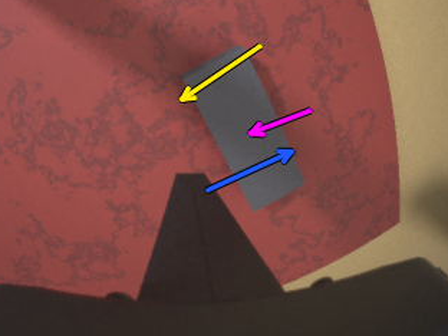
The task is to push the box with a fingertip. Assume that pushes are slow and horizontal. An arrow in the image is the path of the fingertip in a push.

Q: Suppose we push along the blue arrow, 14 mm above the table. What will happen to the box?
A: It slides, and turns counterclockwise by about 45° (seen from above).
